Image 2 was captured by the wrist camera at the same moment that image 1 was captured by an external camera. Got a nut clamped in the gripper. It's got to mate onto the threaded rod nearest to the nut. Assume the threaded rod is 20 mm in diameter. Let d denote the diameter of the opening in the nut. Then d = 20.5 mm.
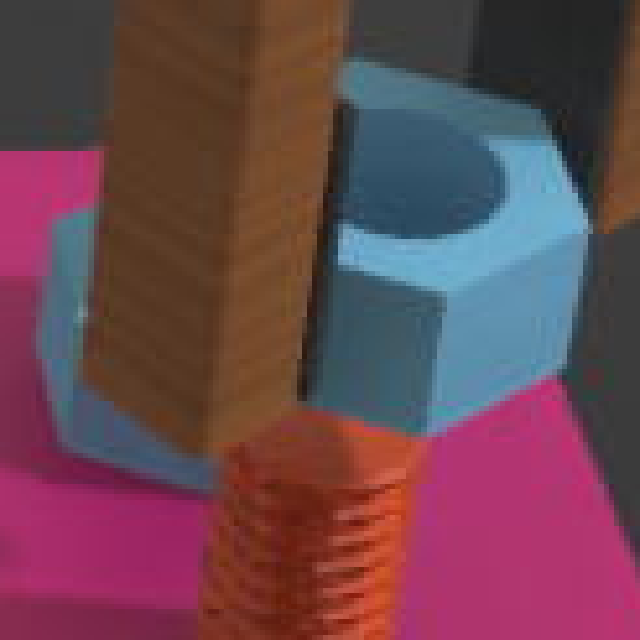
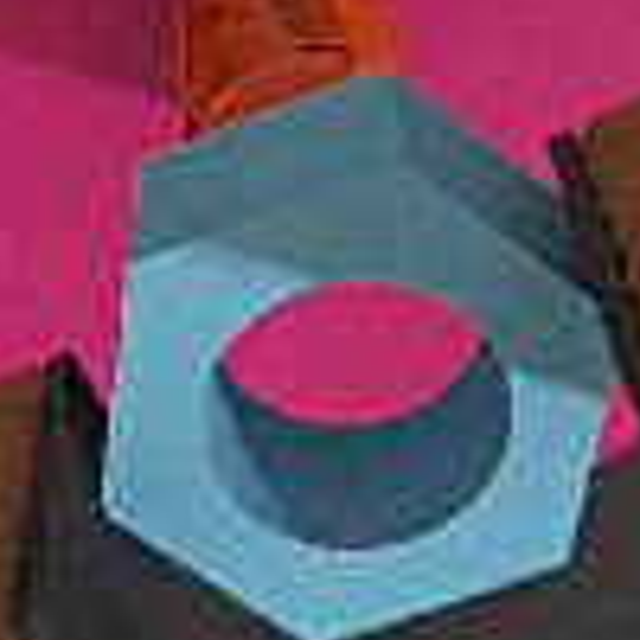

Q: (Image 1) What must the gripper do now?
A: Shift the nut 3.1 mm left and 2.2 mm farther from the camera. Then push it straight on.
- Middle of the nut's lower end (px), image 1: (377, 317)
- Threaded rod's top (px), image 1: (327, 422)
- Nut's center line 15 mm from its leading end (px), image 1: (396, 189)
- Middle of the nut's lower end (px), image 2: (346, 301)
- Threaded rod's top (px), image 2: (309, 176)
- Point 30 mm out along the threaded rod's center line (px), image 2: (337, 358)
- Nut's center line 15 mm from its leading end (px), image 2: (356, 404)
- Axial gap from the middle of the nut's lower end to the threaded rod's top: 15.0 mm
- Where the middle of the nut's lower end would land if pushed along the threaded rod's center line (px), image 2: (331, 215)
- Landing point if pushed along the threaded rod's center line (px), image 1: (355, 441)

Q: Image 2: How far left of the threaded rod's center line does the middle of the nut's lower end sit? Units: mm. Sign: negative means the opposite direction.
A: -1.2
